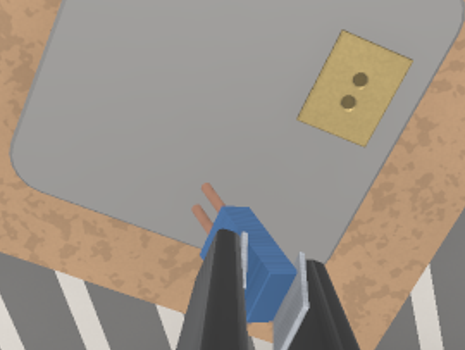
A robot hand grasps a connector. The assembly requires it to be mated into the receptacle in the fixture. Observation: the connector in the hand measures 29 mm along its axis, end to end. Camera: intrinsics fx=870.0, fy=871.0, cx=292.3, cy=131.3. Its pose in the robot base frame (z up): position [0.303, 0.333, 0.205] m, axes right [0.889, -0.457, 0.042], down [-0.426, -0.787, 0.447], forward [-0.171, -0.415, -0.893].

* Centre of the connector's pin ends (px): [200, 197]
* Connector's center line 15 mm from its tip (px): [235, 247]
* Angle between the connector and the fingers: 30.5 deg
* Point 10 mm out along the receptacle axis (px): [360, 114]
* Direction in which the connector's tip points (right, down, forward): [-0.49, -0.54, 0.69]
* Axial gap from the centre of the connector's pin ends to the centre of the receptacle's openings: 6.9 mm
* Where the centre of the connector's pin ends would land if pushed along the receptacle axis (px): [202, 179]
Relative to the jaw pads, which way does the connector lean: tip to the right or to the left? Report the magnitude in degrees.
Left, 30.5 deg
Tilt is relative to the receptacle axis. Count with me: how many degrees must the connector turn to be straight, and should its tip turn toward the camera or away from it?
12.3 degrees, away from the camera.
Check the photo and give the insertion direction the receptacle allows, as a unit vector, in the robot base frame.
[0.00, 0.00, -1.00]
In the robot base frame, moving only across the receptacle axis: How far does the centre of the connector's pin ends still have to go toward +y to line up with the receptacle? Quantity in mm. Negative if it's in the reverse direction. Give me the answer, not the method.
2.9
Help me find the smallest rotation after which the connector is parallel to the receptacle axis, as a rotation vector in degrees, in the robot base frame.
[-21, -19, 0]
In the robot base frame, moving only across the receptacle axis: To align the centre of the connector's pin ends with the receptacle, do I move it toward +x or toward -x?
+x
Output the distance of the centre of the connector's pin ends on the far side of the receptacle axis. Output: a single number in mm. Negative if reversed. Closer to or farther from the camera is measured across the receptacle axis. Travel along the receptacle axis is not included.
17.2
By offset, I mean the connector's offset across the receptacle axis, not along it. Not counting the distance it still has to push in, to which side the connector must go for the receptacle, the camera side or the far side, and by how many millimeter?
To the camera side, 17.2 mm.
